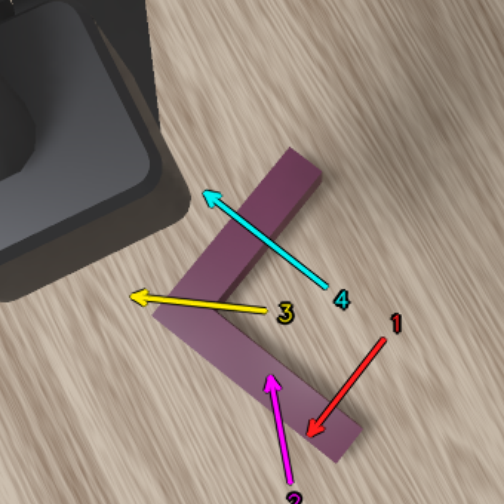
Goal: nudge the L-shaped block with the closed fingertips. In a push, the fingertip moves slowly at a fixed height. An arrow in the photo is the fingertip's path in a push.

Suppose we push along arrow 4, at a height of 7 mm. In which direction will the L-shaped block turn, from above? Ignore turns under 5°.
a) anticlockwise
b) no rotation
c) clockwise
a
